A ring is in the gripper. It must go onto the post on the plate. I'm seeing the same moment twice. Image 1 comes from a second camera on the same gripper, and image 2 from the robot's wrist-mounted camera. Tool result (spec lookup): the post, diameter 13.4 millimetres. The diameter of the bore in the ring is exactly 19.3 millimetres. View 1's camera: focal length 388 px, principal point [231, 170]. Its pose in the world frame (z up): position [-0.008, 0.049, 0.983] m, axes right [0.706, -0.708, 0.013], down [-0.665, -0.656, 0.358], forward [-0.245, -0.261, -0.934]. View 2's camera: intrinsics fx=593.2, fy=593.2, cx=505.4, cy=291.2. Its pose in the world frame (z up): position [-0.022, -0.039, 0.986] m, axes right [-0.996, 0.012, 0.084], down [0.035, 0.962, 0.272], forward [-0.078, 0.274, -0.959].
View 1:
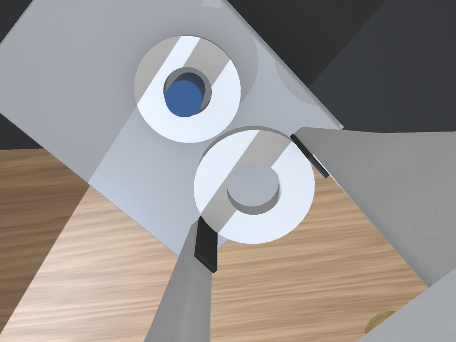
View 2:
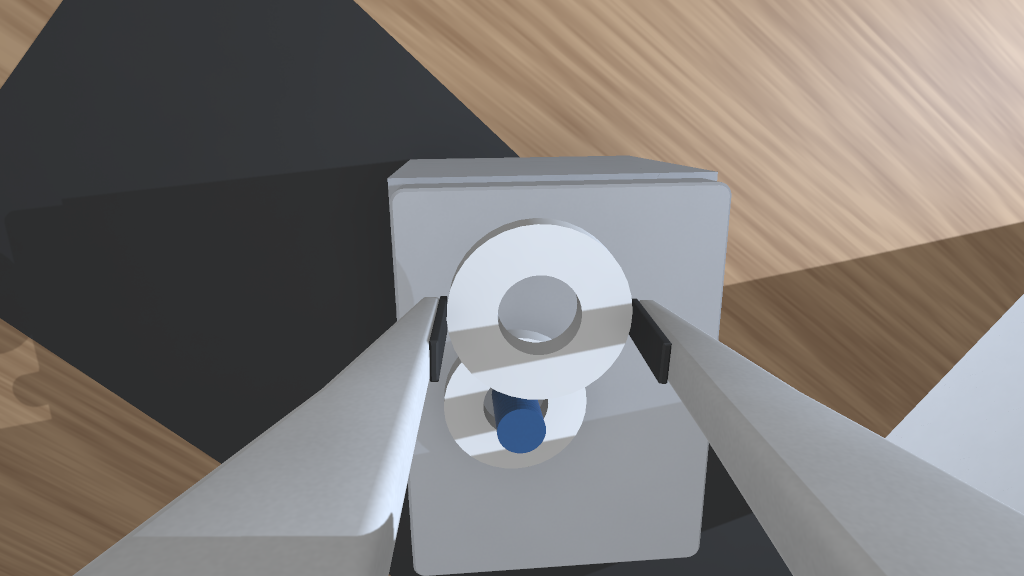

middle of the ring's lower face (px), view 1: [252, 182]
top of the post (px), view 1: [183, 99]
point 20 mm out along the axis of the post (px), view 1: [177, 111]
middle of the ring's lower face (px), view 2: [537, 305]
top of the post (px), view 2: [521, 431]
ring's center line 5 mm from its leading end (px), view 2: [538, 312]
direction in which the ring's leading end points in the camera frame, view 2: [-0.03, -0.30, 0.95]
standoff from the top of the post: 8.3 mm
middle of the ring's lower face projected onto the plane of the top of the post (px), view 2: [532, 295]
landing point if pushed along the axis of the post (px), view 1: [251, 174]
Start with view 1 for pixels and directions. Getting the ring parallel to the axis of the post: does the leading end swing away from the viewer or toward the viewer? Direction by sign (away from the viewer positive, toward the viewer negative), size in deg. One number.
-3
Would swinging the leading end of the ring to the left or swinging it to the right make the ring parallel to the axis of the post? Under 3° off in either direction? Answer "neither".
neither
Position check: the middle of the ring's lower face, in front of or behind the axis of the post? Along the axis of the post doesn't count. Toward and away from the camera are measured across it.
behind
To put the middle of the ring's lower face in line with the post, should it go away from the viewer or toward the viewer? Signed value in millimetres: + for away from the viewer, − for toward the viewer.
-27.3
